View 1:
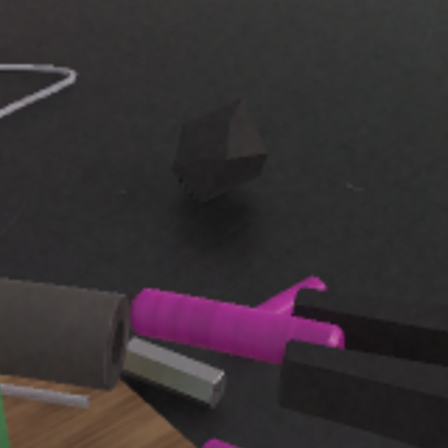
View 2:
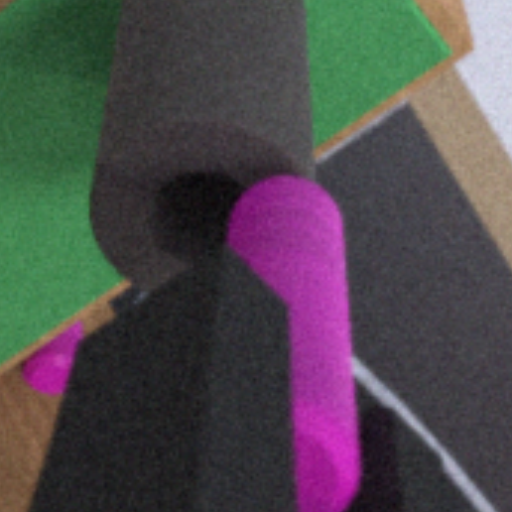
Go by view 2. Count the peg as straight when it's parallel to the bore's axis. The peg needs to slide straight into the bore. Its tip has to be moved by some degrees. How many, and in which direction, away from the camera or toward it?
15 degrees, toward the camera.

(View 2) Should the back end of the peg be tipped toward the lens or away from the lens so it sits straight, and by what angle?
Away from the lens, 15°

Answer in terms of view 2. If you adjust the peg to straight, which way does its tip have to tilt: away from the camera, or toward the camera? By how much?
Toward the camera, 15 degrees

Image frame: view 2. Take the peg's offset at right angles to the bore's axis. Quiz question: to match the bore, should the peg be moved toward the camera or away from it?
Away from it

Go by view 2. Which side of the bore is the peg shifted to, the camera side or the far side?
The camera side, 2 mm.

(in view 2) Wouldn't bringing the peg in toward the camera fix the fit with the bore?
No

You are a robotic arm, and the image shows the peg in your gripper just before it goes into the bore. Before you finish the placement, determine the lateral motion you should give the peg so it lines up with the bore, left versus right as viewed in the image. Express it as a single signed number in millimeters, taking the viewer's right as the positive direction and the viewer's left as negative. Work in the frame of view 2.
-8 mm

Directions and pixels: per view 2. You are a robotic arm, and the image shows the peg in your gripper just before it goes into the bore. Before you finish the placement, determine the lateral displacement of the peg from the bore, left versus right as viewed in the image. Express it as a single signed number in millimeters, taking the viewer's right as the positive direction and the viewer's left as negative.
+8 mm

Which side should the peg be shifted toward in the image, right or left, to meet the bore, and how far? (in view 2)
Left, 8 mm

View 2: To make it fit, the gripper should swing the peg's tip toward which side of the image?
Left
